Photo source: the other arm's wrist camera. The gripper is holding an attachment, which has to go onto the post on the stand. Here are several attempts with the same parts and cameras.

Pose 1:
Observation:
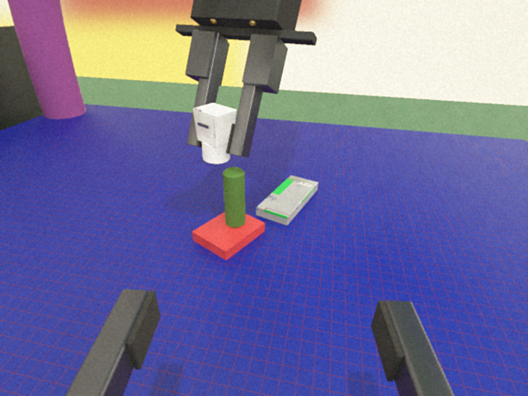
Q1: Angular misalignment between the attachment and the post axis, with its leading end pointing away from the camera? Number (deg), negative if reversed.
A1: 1

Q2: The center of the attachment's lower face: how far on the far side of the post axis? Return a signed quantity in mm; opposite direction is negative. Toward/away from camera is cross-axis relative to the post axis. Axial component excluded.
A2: 9

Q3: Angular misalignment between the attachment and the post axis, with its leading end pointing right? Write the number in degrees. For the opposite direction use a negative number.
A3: -1

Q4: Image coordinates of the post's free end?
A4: [233, 170]

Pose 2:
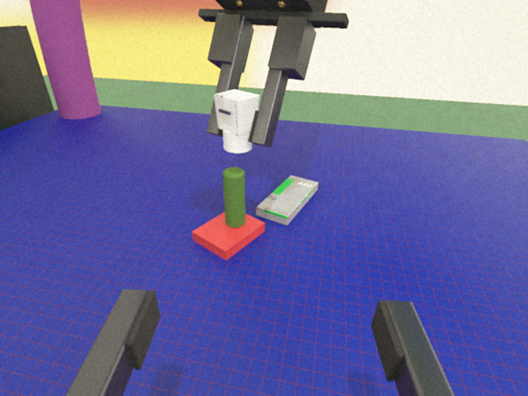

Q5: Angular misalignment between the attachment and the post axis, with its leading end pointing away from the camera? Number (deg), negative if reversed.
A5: 0

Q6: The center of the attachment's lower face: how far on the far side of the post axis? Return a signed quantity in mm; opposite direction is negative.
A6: -1

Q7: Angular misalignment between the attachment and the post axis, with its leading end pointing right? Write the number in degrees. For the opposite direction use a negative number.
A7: 0

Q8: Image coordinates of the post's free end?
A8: [233, 170]

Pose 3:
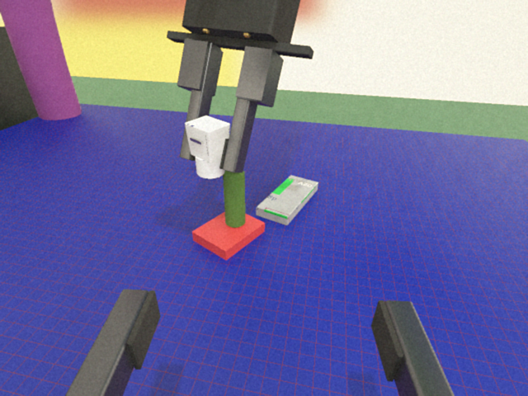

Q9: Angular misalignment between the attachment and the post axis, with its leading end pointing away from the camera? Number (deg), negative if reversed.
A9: 3

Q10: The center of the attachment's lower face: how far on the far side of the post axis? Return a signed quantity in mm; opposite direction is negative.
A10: -1

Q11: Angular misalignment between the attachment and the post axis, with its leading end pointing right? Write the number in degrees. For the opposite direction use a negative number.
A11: 0

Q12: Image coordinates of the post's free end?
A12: [233, 170]
